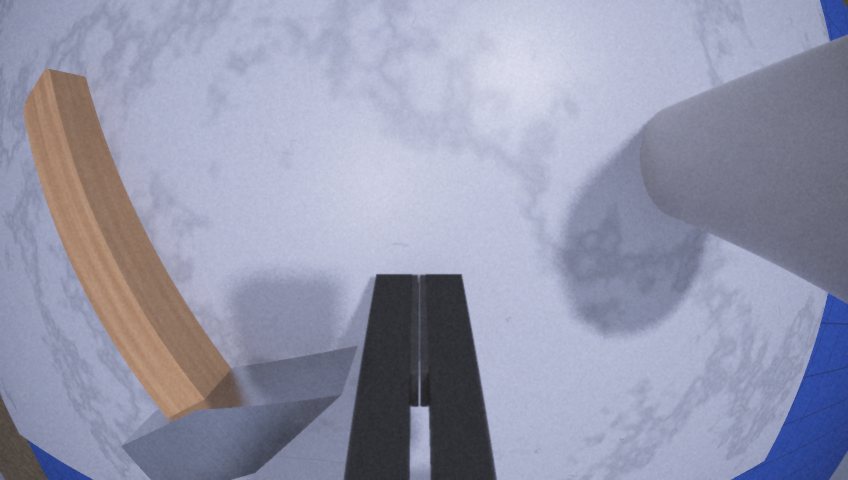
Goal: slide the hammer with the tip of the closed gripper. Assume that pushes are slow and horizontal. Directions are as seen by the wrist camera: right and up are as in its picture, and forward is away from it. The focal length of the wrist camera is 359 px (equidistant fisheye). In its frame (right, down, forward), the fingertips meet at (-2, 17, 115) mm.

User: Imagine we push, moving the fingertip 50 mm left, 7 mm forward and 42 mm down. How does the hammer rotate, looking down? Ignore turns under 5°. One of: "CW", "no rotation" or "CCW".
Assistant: CW

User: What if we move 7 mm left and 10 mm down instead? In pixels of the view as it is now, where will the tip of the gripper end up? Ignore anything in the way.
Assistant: (399, 321)

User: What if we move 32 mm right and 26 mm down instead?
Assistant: (512, 364)

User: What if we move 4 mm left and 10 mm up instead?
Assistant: (405, 260)
